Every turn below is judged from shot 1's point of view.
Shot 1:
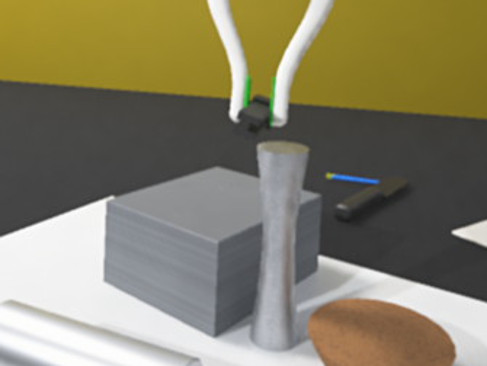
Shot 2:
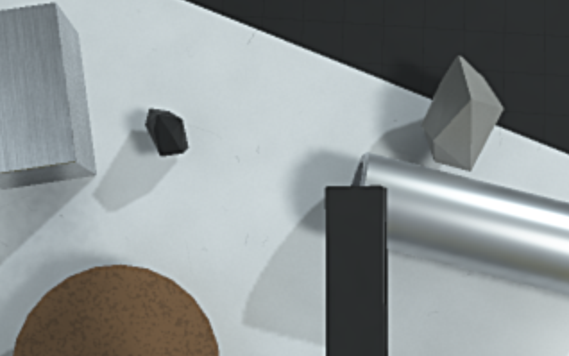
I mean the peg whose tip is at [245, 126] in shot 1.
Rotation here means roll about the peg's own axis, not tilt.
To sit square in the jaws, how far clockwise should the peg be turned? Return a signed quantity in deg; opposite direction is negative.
-16.5
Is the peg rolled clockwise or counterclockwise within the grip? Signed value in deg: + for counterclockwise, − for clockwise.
-16.5
